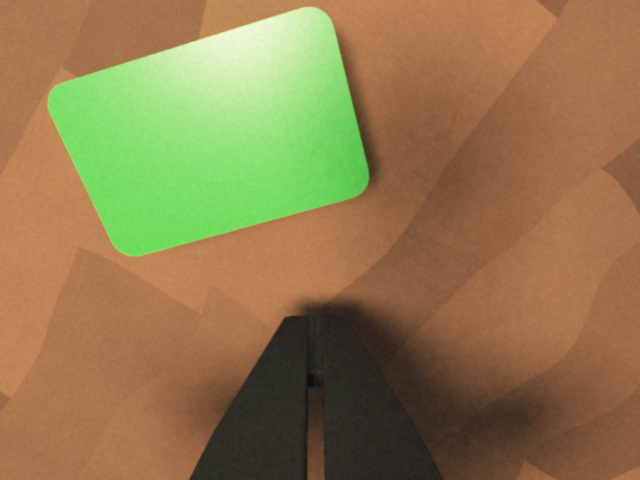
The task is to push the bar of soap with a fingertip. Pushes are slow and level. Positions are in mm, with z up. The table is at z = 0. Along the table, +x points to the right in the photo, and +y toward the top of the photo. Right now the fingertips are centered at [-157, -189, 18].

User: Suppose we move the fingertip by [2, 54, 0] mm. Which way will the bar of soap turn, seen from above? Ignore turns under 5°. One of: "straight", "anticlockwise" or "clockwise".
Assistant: anticlockwise

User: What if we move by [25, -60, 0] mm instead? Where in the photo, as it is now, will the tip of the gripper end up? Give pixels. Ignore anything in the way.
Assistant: [380, 456]

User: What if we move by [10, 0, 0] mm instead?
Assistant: [344, 321]

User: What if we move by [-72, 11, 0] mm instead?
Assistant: [93, 293]

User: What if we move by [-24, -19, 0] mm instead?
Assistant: [247, 369]

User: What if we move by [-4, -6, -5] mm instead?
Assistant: [304, 330]

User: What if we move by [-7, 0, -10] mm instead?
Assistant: [295, 306]
